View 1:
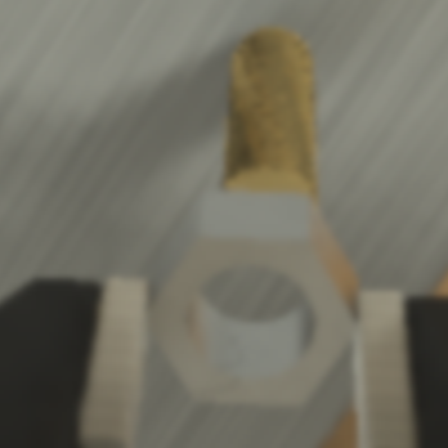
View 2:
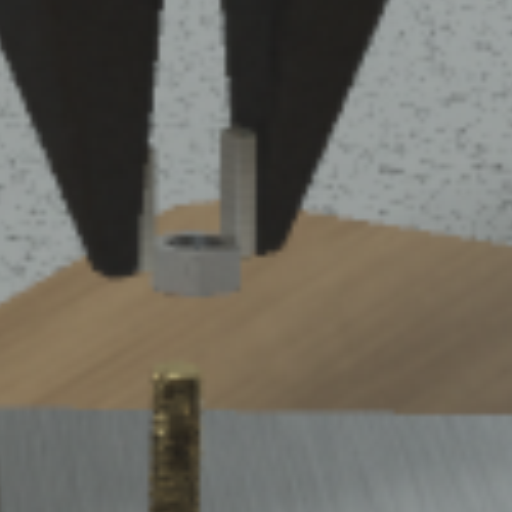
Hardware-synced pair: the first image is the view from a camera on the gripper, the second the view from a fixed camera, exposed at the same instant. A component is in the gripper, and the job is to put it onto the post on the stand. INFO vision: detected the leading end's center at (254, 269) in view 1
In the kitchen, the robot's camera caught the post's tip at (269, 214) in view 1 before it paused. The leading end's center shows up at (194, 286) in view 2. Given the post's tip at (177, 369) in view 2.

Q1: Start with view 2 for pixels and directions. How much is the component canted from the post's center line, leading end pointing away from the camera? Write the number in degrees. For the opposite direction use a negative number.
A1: -2.7
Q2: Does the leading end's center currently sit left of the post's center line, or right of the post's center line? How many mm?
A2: right, 1.7 mm
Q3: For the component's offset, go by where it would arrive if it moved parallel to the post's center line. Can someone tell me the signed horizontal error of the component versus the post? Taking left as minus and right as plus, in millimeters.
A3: +1.7 mm
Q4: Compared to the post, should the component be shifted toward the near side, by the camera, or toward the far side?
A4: Toward the far side, 1.1 mm.
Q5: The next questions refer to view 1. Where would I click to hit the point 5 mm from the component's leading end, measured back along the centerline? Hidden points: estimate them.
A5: (251, 321)
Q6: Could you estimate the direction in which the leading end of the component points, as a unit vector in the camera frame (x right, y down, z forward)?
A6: [0.05, -0.27, 0.96]
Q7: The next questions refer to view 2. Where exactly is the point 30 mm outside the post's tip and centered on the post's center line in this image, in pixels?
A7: (183, 115)
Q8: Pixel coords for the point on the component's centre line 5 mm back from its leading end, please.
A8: (194, 243)
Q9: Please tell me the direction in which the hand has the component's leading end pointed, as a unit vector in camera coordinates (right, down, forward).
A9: [0.02, 0.98, 0.18]
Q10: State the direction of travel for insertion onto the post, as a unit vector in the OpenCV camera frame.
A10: [0.01, 0.97, 0.23]
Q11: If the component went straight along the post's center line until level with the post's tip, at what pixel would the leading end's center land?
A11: (192, 372)
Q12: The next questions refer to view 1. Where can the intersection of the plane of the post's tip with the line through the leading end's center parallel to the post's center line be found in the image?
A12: (257, 184)
